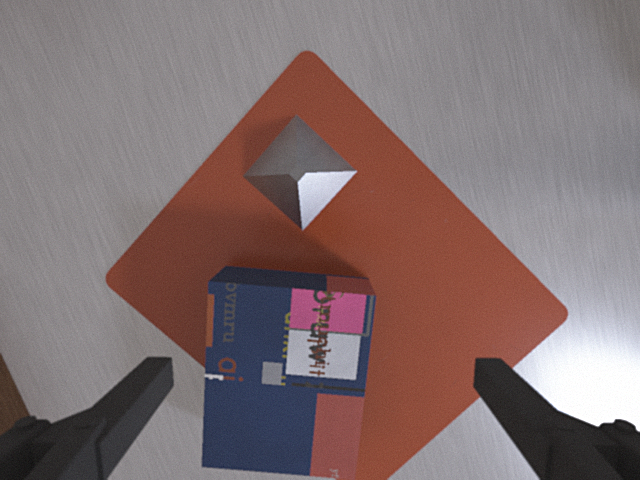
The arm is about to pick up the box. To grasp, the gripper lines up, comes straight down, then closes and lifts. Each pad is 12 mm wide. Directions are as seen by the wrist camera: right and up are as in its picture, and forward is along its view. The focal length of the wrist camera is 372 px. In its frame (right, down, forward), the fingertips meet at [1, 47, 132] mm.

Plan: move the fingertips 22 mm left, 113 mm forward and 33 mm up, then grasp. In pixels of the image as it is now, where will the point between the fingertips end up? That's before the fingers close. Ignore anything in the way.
[287, 262]

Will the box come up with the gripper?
No.
